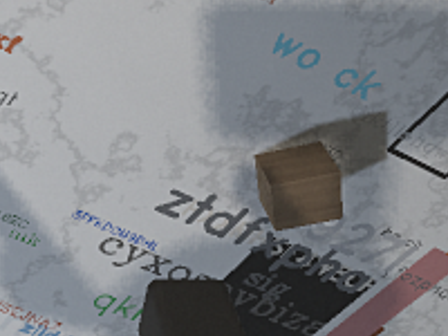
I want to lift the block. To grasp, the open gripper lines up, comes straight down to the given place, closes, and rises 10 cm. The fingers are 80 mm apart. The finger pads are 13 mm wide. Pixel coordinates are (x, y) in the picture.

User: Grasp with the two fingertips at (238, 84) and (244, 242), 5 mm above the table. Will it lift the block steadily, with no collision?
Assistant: No.
